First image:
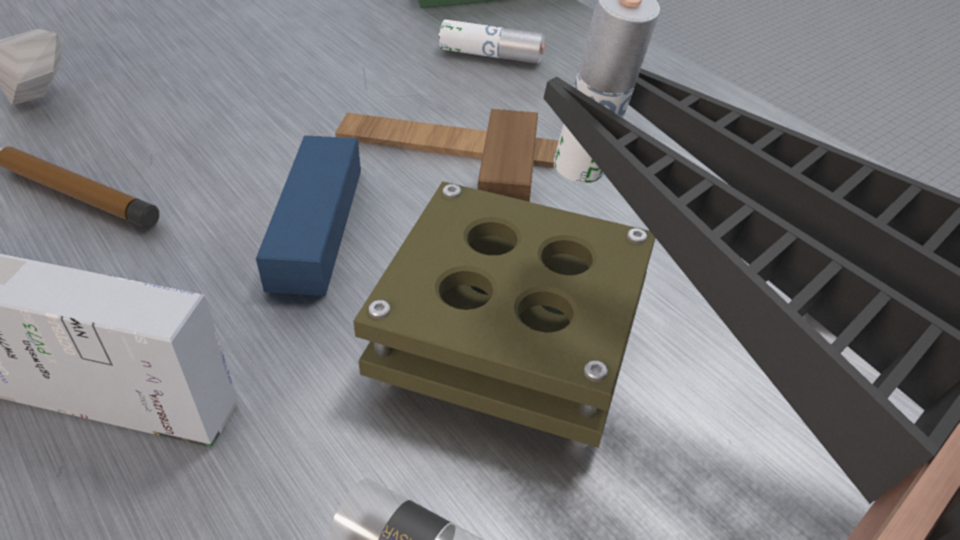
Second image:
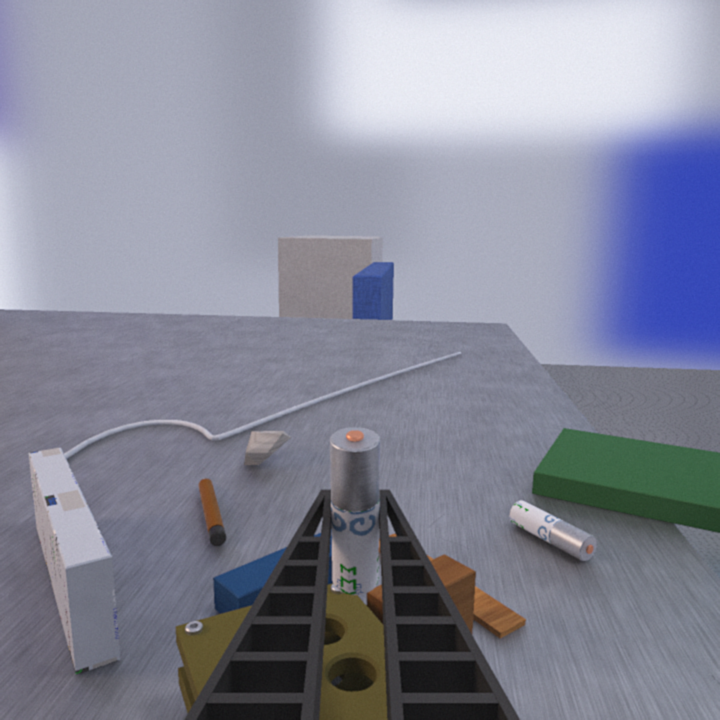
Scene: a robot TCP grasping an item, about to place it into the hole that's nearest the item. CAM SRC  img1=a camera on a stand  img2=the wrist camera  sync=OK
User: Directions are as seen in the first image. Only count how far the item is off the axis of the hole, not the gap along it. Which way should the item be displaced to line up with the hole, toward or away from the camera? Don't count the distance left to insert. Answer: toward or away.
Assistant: toward
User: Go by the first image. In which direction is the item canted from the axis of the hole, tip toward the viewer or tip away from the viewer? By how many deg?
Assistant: 6° away
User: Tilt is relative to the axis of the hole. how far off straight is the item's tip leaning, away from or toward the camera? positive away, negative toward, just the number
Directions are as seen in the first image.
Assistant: +6°
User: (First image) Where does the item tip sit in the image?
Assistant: (579, 165)
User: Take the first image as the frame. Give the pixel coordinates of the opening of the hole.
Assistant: (567, 254)
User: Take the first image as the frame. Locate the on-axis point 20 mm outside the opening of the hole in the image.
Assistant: (574, 203)
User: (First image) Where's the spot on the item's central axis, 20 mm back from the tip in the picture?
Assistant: (597, 108)
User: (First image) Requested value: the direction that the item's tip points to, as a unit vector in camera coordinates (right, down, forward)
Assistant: [-0.13, 0.63, 0.77]
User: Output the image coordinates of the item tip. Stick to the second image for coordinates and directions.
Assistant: (355, 579)
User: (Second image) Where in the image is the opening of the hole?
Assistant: (352, 671)
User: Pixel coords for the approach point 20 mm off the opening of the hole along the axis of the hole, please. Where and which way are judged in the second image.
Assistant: (353, 616)
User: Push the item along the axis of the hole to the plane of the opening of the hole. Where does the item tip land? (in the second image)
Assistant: (354, 669)
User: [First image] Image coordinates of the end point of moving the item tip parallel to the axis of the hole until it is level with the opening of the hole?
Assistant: (566, 252)
